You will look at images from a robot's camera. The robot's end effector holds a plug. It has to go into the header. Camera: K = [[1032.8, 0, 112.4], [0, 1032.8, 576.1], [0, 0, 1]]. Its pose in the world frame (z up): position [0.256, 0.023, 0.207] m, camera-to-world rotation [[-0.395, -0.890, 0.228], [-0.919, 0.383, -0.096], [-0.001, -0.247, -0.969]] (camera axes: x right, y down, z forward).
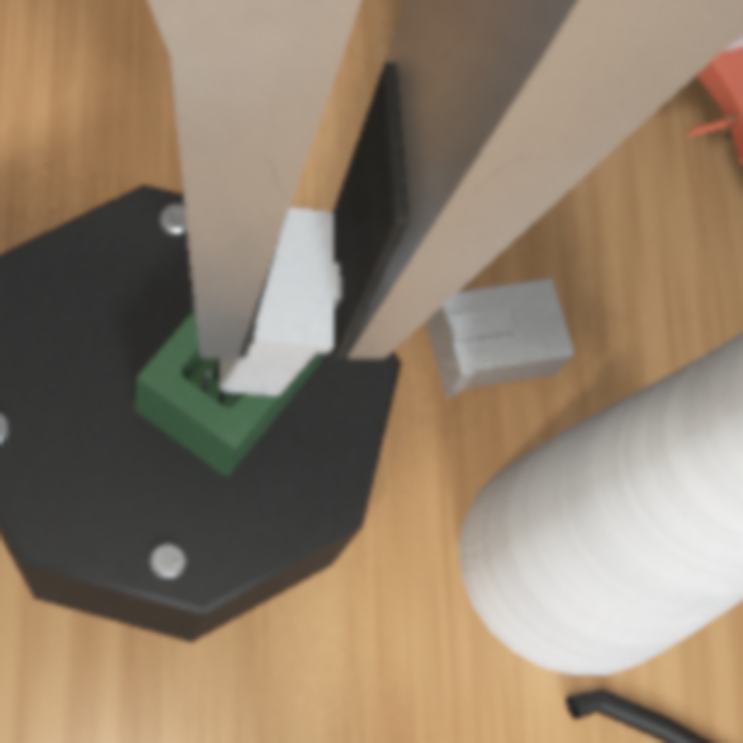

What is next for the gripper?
Tilt the plug's top 8.3° left and 3.5° farther from the camera, pivoting on its leading end. Turn it 36.6° clockwise, as seen from its top. Shift the plug 0.0015 m left and 0.0011 m farther from the camera. Then slide it straight in.
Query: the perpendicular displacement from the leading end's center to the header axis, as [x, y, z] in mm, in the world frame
[1.8, 0.5, 0.0]
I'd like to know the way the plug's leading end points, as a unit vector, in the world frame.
[0.14, 0.08, -0.99]
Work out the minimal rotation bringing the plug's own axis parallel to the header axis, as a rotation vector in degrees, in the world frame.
[-4, 8, 0]
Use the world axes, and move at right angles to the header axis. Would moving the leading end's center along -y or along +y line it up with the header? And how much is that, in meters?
+y, 0.0005 m
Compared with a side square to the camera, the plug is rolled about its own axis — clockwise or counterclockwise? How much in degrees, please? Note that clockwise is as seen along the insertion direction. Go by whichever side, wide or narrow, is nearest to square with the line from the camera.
counterclockwise, 31.2°
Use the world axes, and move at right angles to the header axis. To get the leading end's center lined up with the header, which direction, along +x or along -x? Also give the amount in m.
+x, 0.0018 m
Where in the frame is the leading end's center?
(251, 340)
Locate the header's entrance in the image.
(237, 351)
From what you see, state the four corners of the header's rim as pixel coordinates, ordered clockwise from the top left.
(244, 293), (296, 330), (229, 411), (177, 373)
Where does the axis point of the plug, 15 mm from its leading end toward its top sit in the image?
(283, 293)
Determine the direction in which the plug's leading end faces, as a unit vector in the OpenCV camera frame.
[-0.12, 0.15, 0.98]
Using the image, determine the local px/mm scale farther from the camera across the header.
6.5
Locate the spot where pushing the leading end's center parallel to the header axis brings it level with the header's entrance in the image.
(245, 361)
